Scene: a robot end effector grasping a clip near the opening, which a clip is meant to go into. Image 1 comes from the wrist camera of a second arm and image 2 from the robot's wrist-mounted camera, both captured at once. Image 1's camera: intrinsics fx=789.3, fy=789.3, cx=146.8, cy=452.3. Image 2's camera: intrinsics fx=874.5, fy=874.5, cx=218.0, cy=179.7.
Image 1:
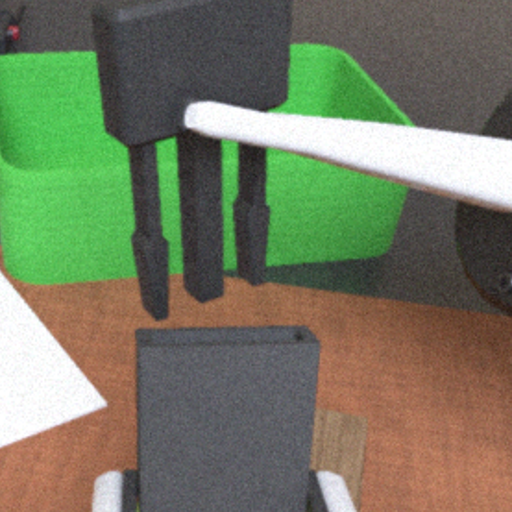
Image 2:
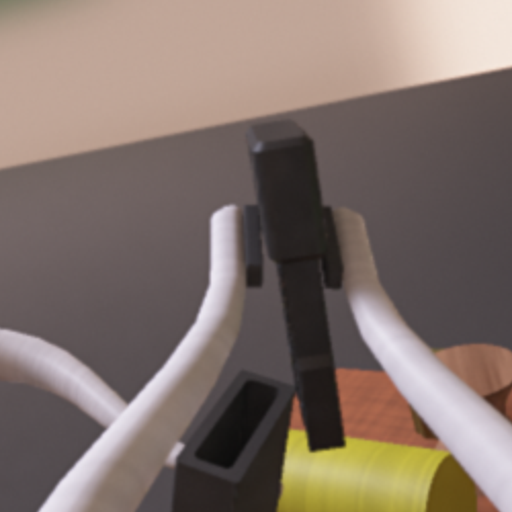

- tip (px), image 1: (204, 294)
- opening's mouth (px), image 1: (225, 335)
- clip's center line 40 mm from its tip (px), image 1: (195, 35)
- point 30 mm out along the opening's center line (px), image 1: (233, 127)
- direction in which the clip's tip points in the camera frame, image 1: [0.08, 0.73, 0.68]
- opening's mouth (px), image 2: (239, 420)
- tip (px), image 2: (319, 419)
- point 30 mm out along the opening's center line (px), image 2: (261, 252)
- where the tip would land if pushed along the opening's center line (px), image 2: (316, 438)
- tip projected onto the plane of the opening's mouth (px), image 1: (203, 315)

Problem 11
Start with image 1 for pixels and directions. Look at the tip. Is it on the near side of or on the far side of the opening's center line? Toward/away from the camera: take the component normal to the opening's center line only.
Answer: far side

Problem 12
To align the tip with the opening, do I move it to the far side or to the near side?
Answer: near side

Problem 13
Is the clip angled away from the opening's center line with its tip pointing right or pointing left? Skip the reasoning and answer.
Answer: right

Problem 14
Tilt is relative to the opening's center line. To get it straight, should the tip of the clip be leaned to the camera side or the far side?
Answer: Lean it 19° to the camera side.

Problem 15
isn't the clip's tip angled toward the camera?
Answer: no

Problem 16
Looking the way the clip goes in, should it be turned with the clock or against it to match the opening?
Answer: With it

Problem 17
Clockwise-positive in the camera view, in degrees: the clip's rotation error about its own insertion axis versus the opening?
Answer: -23°
